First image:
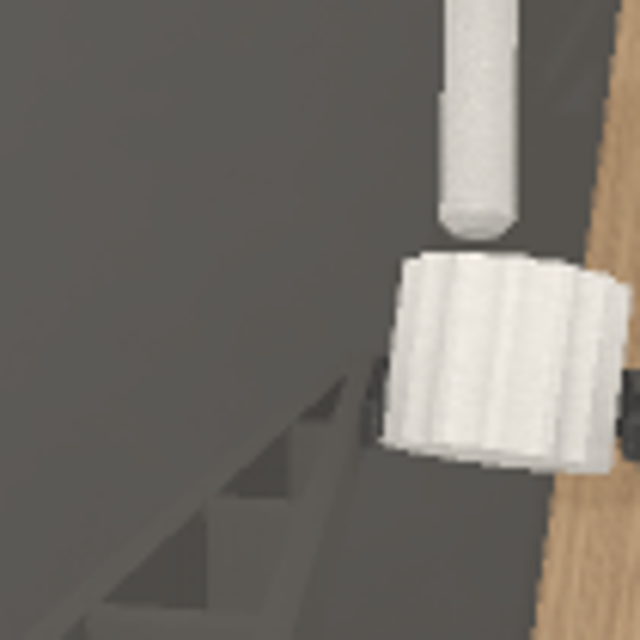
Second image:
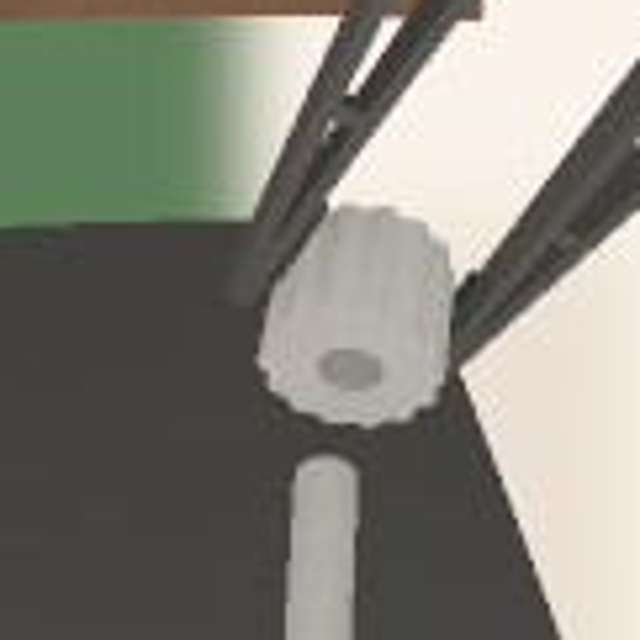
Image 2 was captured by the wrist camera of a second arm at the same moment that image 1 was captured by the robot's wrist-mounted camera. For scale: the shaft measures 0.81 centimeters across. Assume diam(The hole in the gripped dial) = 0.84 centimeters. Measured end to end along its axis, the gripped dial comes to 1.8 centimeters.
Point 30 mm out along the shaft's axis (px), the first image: [471, 509]
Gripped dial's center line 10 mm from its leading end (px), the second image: [359, 311]
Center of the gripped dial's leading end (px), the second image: [350, 370]
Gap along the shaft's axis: 7.2 mm

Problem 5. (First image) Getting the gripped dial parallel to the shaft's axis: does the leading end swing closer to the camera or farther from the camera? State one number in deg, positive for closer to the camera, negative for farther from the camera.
-1
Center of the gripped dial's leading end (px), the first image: [518, 278]
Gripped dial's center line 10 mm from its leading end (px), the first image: [505, 375]

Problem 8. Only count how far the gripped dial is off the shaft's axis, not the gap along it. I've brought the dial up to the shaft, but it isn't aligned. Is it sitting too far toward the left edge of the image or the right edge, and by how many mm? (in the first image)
The right edge, 4.5 mm

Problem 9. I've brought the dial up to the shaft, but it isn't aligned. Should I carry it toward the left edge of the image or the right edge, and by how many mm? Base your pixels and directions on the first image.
The left edge, 4.5 mm

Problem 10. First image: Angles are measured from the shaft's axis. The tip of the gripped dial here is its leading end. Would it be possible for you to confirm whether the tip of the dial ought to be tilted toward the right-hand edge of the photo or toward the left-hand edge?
It ought to be tilted toward the left-hand edge.

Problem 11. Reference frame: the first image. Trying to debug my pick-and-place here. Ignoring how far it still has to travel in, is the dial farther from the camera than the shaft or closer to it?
Closer
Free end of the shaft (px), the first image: [476, 233]
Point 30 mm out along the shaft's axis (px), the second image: [337, 284]
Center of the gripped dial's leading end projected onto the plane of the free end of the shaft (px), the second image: [348, 417]
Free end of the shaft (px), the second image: [327, 465]
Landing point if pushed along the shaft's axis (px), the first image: [519, 209]
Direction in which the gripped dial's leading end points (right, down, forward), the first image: [0.12, -0.99, 0.11]
